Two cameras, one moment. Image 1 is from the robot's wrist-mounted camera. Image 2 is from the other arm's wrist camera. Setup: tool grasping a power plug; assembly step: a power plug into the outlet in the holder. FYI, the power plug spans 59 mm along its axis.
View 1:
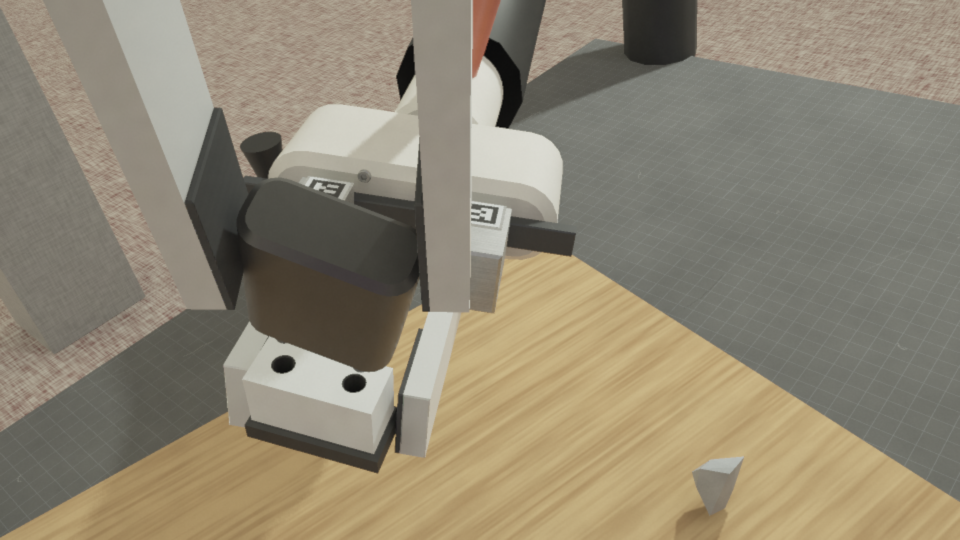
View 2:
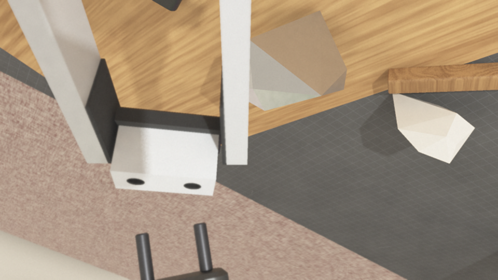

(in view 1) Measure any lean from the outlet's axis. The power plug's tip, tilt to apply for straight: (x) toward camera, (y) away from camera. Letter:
x

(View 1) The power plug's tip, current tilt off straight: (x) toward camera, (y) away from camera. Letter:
y

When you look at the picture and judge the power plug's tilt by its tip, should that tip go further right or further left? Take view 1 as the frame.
The tip should go further right.

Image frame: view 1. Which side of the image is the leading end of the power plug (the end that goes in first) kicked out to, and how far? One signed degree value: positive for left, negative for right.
4°

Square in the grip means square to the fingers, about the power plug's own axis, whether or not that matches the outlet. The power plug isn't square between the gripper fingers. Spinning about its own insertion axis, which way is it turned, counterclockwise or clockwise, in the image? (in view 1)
clockwise

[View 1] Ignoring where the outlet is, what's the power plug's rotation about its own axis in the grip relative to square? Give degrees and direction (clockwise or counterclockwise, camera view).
17° clockwise

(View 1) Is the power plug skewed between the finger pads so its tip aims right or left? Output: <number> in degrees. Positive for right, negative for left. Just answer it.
-11

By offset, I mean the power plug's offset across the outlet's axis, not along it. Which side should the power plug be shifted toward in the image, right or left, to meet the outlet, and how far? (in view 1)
Left, 1.7 mm

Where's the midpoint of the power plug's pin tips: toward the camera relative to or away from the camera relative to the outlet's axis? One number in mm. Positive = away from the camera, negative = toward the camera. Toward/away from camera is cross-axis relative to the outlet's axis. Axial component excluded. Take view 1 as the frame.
-4.8

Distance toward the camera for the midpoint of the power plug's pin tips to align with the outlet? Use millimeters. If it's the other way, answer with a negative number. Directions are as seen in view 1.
-4.8
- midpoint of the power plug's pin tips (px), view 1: [322, 350]
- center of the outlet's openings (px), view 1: [318, 373]
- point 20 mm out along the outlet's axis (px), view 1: [311, 319]
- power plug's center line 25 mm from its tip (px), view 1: [326, 309]
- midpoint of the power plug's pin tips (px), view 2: [170, 228]
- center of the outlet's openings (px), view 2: [164, 184]
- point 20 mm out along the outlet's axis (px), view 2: [156, 242]
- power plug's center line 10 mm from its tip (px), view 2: [175, 258]
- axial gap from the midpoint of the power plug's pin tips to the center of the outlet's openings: 14.1 mm
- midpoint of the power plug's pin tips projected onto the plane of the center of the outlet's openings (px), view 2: [175, 188]
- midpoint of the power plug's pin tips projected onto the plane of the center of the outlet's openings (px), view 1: [327, 387]
